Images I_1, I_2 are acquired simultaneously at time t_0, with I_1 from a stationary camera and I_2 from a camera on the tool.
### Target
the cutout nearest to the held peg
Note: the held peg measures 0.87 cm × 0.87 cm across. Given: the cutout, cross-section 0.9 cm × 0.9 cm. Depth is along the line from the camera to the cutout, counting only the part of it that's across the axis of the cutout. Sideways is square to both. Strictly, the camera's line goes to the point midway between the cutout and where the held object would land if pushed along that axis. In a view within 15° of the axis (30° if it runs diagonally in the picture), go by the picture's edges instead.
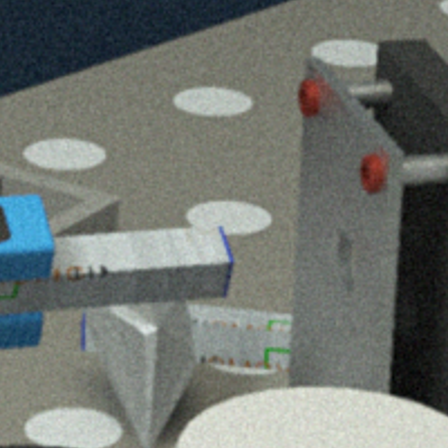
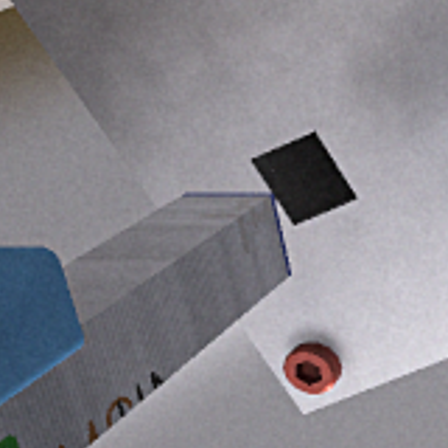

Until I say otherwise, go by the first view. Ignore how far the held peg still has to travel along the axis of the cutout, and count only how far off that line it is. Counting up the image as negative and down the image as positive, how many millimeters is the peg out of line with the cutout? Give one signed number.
-1.7 mm

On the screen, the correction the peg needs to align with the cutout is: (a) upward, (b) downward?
(b) downward

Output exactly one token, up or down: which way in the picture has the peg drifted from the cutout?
up

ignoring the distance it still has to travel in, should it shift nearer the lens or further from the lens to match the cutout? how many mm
nearer the lens, 3.5 mm

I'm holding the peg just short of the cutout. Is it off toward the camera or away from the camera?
It's off away from the camera.
